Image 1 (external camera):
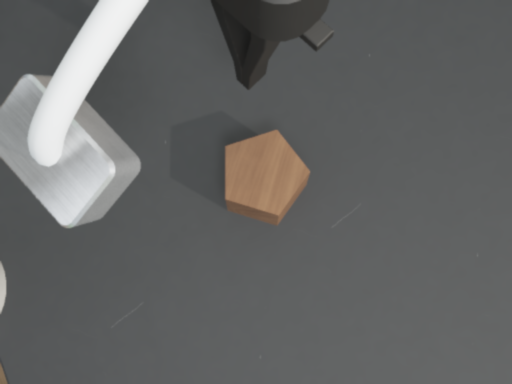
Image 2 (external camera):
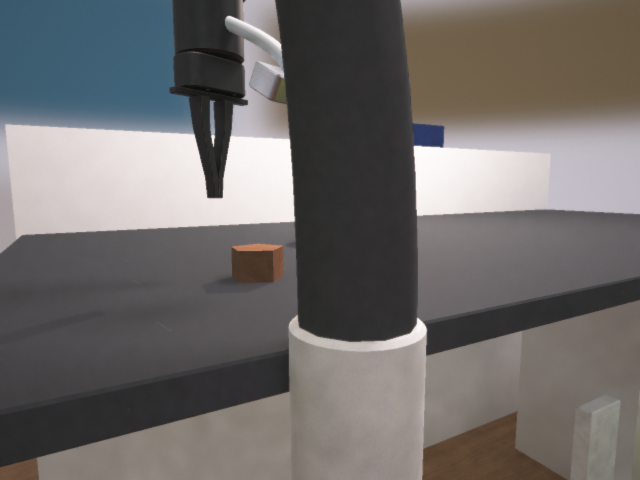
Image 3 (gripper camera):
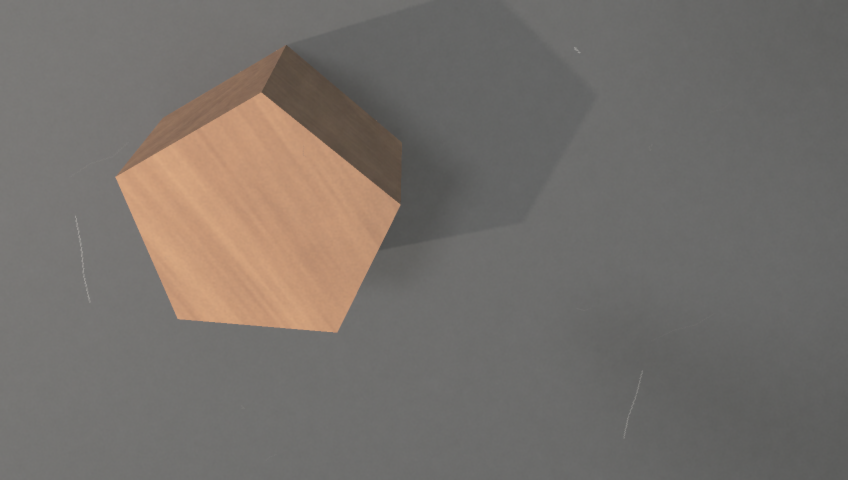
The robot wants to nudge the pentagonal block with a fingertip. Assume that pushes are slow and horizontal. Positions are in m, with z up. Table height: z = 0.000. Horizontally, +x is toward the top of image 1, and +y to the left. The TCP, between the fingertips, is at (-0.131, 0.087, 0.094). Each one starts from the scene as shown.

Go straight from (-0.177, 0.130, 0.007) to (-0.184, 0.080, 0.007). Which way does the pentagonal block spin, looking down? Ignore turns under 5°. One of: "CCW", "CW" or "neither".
CCW

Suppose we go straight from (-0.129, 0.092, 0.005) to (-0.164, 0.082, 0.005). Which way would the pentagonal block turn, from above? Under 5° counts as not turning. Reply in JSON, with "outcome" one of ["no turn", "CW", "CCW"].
{"outcome": "no turn"}

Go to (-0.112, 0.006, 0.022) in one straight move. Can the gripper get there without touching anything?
Yes.

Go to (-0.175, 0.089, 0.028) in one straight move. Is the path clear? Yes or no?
No
